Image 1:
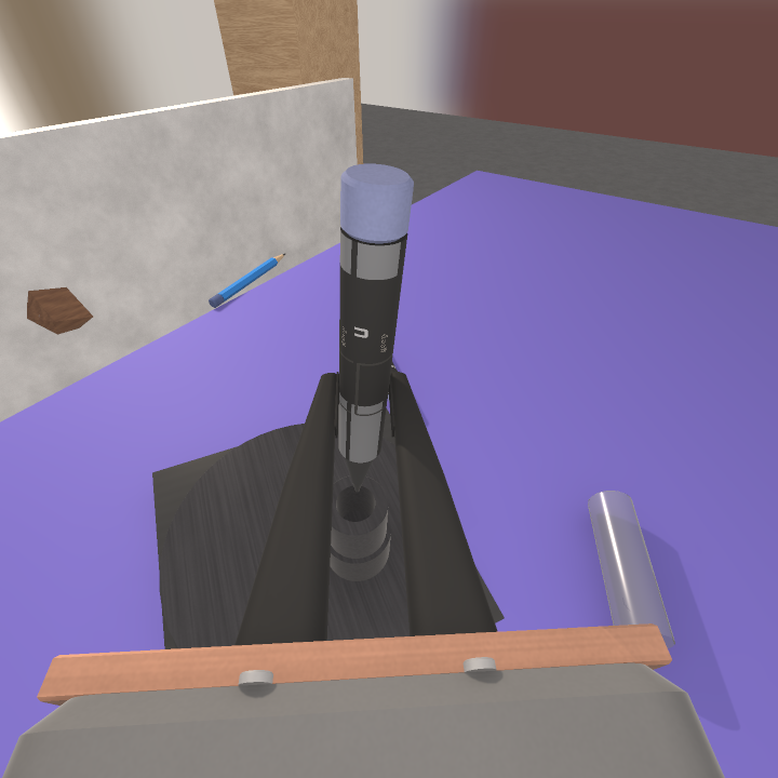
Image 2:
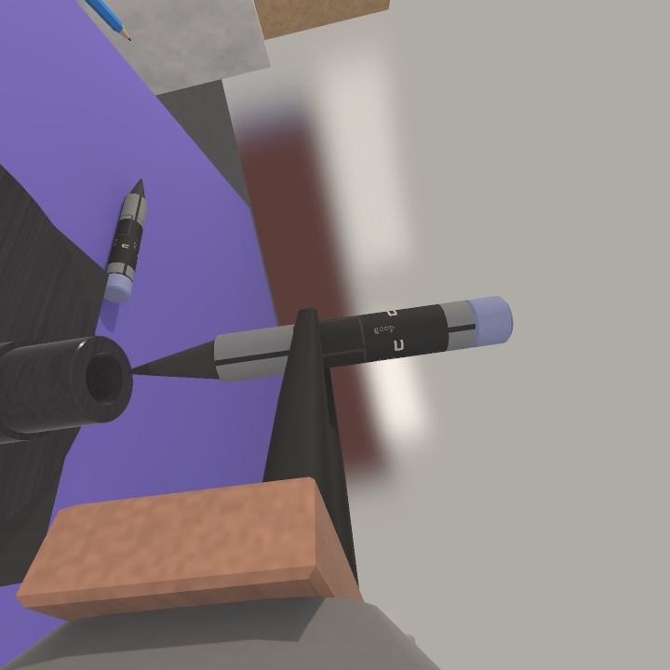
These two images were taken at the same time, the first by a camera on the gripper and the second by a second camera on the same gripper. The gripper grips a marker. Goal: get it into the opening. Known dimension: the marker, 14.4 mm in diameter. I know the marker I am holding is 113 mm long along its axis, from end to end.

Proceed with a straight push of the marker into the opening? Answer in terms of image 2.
Not yet. Swing the marker's back end 5° nearer to the camera, pivoting on its leading end. Shift the marker 0.9 mm toward the bottom of the picture and 1.9 mm nearer to the camera. Then guide it straight in.
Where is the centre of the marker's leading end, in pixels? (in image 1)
[357, 490]
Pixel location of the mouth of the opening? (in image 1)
[355, 503]
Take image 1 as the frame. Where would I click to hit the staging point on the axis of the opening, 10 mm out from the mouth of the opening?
[355, 490]
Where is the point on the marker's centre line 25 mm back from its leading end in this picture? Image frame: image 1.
[359, 450]
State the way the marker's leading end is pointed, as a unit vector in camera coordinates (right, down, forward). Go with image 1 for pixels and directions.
[-0.09, 0.72, 0.69]
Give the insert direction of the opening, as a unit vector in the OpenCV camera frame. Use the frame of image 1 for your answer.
[-0.04, 0.68, 0.74]
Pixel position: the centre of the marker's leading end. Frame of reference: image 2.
[129, 371]
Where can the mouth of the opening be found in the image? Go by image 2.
[105, 378]
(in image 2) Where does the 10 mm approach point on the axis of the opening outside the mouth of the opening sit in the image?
[138, 373]
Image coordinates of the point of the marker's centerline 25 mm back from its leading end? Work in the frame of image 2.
[213, 360]
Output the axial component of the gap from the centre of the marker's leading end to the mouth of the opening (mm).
6.1
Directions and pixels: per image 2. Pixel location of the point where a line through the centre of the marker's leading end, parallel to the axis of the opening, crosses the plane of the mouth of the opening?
[110, 374]
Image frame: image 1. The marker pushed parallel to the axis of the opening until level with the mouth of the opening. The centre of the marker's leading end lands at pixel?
[357, 498]
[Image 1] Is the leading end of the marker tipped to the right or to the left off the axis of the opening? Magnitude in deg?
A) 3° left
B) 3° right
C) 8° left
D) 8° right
A
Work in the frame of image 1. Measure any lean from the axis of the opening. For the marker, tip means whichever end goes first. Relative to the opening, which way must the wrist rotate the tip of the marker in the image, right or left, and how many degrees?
Right, 3 degrees
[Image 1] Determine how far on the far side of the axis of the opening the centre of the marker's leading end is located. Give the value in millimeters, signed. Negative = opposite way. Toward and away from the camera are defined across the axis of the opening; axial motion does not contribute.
+2.0
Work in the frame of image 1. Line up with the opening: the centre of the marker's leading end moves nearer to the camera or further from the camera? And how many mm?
2.0 mm nearer
